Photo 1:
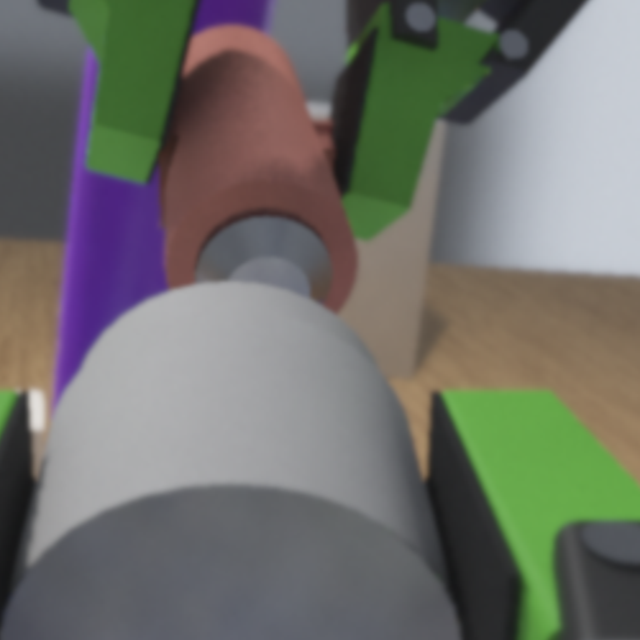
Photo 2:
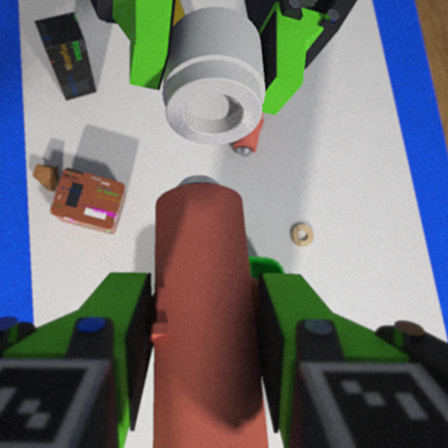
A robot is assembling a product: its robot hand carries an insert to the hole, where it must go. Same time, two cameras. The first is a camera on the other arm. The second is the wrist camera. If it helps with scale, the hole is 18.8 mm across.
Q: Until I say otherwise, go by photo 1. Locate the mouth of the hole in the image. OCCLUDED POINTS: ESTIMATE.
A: (230,416)
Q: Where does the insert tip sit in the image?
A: (267,295)
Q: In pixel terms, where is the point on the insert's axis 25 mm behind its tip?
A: (251,207)
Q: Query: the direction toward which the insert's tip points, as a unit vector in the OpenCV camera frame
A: [0.06, 0.45, -0.89]
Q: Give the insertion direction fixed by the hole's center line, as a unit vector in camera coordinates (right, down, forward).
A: [0.00, 0.45, -0.89]
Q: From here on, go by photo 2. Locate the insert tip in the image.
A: (198,184)
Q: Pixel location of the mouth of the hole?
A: (213,115)
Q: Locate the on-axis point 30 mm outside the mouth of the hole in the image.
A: (214,196)
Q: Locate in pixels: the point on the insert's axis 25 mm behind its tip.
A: (202,267)
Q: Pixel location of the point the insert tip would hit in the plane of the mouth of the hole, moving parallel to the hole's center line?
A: (199,115)
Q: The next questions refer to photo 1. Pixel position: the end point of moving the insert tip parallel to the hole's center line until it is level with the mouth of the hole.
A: (275,426)
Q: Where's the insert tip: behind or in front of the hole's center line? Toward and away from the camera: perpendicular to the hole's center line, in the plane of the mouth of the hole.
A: behind
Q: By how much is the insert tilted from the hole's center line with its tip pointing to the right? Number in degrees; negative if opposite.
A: 3
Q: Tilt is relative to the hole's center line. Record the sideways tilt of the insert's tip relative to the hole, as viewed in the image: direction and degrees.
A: Right, 3°
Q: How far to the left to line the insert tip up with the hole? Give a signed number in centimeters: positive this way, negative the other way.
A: 0.44
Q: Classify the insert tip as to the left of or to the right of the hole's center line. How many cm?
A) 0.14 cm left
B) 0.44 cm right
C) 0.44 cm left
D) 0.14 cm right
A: B
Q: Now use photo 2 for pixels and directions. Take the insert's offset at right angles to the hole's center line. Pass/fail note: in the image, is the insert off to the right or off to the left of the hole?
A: Off to the left
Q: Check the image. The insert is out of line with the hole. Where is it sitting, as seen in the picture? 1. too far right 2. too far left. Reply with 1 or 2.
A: 2
